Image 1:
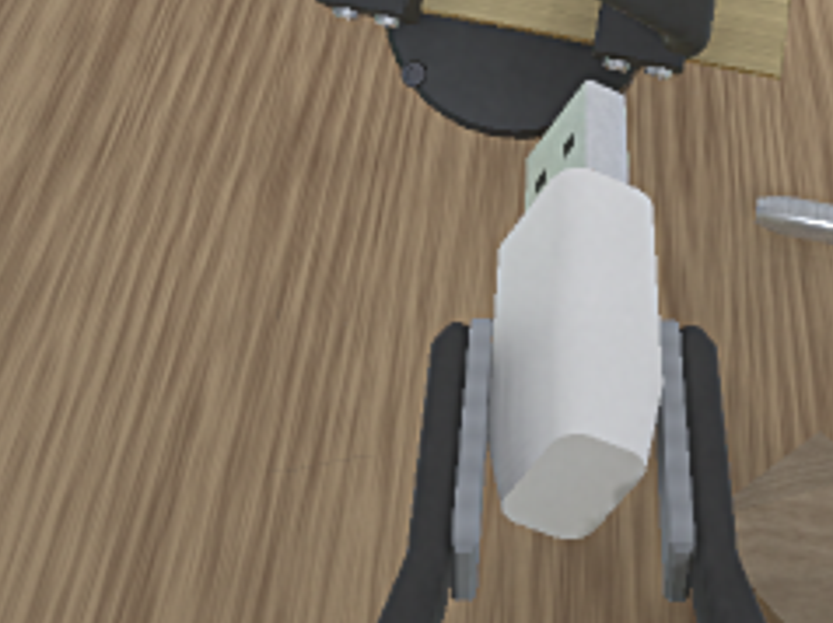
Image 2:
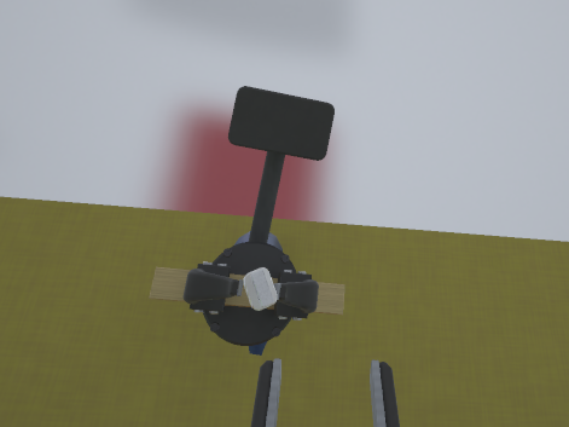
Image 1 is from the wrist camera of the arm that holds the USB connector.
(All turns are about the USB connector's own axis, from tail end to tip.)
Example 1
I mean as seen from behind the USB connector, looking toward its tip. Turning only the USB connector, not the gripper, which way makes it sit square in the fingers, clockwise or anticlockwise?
anticlockwise
